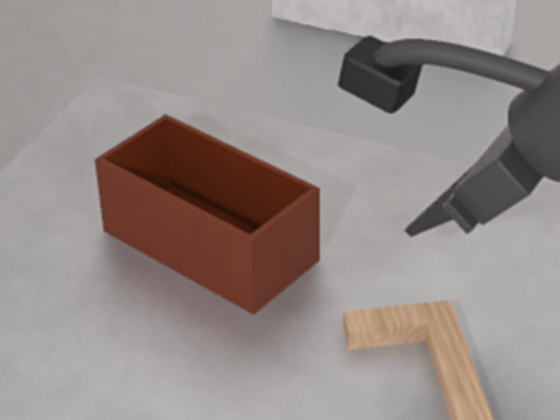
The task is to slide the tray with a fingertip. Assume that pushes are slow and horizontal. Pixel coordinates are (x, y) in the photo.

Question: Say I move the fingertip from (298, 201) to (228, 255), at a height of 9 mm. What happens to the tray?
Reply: It slides, and turns clockwise by about 30° (seen from above).
